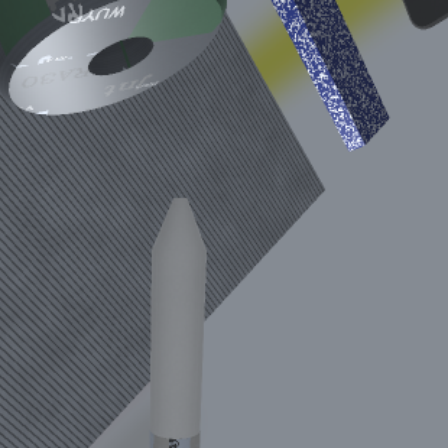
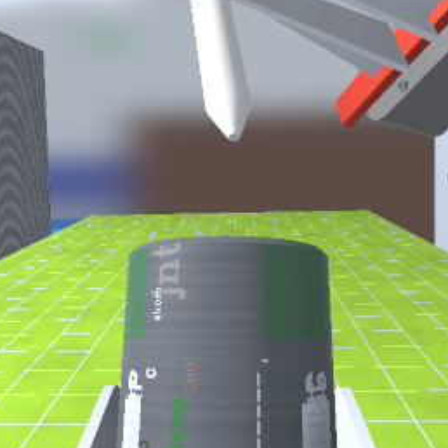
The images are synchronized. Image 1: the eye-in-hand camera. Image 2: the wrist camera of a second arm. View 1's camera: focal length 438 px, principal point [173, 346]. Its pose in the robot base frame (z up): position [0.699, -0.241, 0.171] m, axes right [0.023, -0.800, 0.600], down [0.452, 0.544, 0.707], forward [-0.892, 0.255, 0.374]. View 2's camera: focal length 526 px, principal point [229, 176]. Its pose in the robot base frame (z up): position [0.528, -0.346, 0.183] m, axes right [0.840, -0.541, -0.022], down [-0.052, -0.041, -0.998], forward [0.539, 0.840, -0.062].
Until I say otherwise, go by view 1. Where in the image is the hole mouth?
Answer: [120, 57]

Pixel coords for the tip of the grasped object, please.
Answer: [180, 198]

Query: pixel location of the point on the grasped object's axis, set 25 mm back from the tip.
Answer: [177, 314]

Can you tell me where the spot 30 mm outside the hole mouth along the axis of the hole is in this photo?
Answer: [173, 209]

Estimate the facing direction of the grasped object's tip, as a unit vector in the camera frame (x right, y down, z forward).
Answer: [0.02, -0.98, -0.21]

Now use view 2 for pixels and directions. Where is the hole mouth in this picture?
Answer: [238, 253]

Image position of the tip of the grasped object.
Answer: [234, 137]

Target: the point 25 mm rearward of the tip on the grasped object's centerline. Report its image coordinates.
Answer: [222, 69]

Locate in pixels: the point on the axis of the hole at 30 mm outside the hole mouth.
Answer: [239, 136]

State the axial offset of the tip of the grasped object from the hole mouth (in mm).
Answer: 28

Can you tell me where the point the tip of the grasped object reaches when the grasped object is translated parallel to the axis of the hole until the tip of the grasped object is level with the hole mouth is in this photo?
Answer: [233, 251]

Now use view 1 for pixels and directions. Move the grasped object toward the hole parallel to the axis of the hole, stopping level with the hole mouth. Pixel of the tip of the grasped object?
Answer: [133, 58]

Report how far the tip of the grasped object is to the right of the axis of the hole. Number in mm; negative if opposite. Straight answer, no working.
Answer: 2

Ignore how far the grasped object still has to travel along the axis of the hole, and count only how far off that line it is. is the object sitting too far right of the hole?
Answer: yes

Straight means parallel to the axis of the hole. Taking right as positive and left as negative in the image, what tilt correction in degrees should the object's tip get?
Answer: -20.9°

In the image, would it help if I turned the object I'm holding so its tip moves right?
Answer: No

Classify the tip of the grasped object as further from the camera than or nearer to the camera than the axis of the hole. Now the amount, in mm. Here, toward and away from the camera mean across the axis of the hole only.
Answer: 3 mm further

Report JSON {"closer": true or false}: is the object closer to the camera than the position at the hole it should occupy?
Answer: {"closer": false}

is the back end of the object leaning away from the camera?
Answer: no
